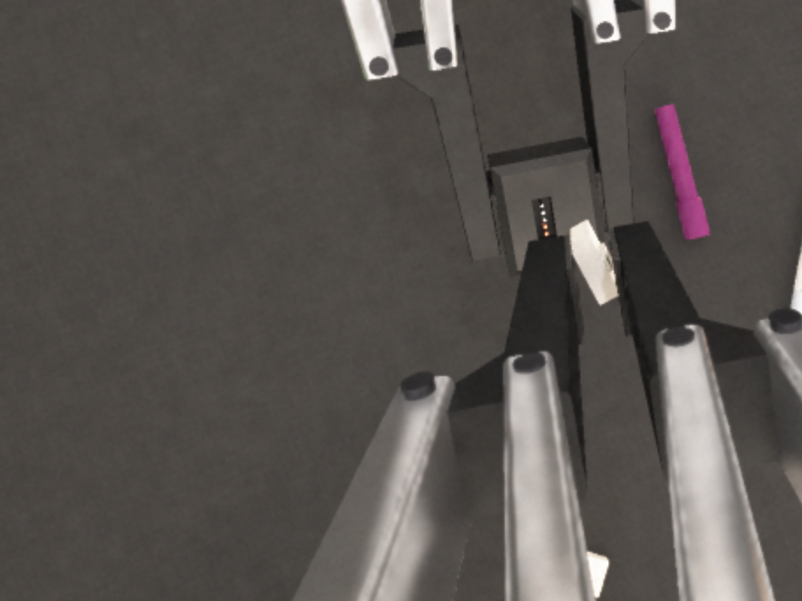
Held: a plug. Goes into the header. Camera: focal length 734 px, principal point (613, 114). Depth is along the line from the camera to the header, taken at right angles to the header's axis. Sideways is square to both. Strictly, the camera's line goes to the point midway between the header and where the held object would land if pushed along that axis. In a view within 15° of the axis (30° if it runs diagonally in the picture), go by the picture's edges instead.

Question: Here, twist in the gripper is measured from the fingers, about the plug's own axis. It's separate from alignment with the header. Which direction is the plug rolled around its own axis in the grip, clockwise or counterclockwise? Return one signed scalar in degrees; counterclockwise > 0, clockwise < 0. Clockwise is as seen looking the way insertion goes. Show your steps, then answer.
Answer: Across its leading end, its midline runs from (583, 252) to (600, 243)
Square in the fingers, that would run from (582, 249) to (601, 246)
So it's rolled about 18° counterclockwise
So: 18
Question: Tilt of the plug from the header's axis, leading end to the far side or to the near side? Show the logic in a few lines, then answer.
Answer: Leading end at (591, 247)
10 mm back along its center line: (593, 259)
If it were straight, that would be at (600, 264)
The difference has a component of 7.2 px to the near side
At about 4.12 px/mm, that's 7.2 / 4.12 = 1.7 mm
Its rear end leans asin(1.7 / 10) = 10° that way, so its leading end points to the far side
So: far side
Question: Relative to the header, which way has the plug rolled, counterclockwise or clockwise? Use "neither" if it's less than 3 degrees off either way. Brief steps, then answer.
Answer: Across its leading end, its midline runs from (583, 252) to (600, 243)
Matched to the header, that would run from (582, 249) to (601, 246)
So it's rolled about 18° counterclockwise
So: counterclockwise
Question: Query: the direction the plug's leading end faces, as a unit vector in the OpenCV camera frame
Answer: [-0.06, -0.09, 0.99]
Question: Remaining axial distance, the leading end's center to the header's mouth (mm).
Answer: 26.3 mm
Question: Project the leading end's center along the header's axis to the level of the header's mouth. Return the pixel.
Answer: (572, 210)
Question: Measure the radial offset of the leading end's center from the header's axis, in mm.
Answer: 7.8 mm
